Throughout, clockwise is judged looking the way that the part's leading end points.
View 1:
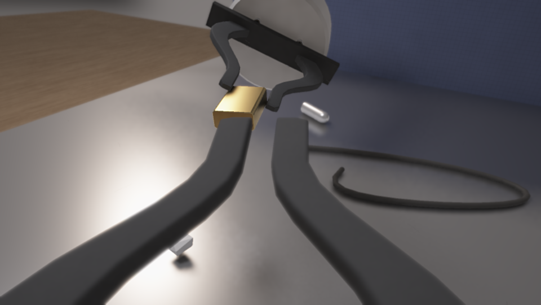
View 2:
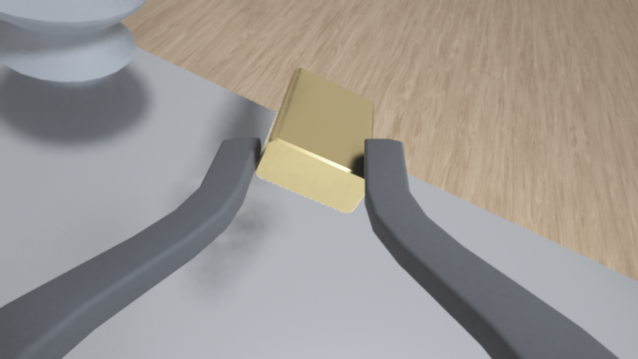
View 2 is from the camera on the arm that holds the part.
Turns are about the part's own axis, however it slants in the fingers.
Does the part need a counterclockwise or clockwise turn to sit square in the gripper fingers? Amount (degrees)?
counterclockwise, 26 deg

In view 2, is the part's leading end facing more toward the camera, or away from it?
away
